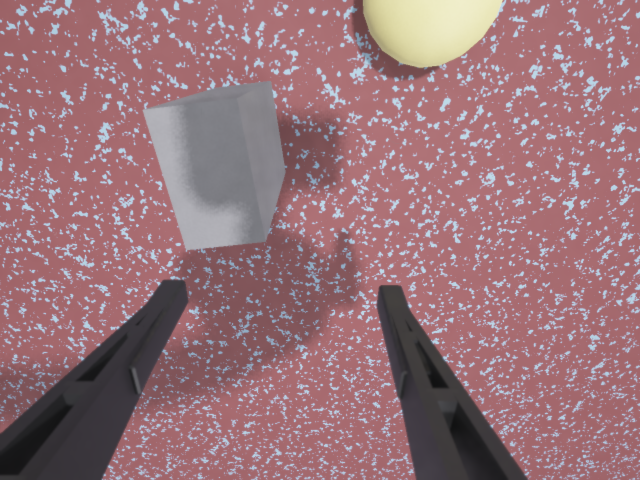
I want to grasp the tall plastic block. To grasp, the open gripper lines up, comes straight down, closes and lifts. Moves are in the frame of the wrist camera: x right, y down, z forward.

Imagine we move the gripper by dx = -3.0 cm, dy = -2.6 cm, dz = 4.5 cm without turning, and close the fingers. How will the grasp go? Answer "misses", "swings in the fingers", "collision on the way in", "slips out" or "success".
slips out

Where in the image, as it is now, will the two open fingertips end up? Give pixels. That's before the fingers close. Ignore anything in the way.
(158, 222) and (298, 226)
